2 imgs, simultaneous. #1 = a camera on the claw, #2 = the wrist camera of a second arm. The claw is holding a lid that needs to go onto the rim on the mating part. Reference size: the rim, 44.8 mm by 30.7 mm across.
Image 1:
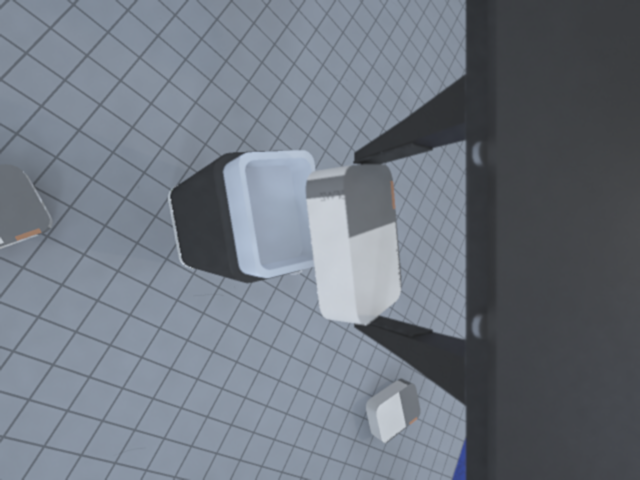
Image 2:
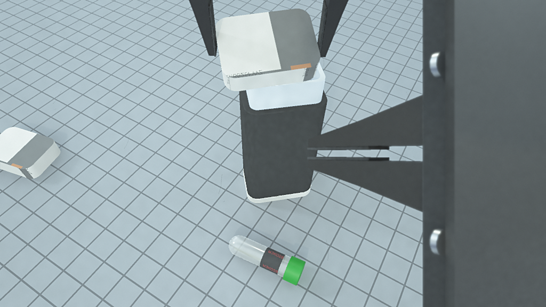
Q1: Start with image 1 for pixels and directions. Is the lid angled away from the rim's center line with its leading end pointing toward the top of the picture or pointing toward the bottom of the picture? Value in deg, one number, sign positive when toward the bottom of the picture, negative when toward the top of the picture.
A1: -1
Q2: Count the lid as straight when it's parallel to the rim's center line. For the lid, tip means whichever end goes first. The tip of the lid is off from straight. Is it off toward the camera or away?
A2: toward
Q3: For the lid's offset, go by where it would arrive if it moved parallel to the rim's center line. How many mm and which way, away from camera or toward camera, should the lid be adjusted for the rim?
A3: 12.2 mm toward the camera.
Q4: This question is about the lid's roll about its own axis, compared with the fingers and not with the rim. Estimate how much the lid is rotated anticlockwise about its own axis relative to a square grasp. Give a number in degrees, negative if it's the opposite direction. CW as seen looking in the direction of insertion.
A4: 10
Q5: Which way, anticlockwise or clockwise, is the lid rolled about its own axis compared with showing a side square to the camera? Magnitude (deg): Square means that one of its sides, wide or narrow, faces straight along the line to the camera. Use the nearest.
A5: anticlockwise, 10°
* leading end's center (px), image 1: (341, 240)
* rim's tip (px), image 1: (286, 212)
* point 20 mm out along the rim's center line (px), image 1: (315, 208)
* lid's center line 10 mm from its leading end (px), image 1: (366, 240)
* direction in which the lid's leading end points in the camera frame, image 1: [-0.81, 0.01, 0.58]
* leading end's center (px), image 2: (266, 57)
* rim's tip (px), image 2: (283, 67)
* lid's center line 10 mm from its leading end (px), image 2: (267, 46)
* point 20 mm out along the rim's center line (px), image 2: (285, 37)
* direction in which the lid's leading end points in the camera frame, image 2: [-0.05, 0.30, 0.95]
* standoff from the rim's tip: 16.5 mm
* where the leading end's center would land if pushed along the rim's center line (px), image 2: (266, 81)
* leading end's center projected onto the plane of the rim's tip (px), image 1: (316, 240)
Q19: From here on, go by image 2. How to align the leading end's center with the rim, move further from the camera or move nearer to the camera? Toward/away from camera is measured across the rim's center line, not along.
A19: further
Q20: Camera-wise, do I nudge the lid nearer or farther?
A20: farther
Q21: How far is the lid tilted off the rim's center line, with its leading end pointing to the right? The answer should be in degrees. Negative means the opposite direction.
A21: -2
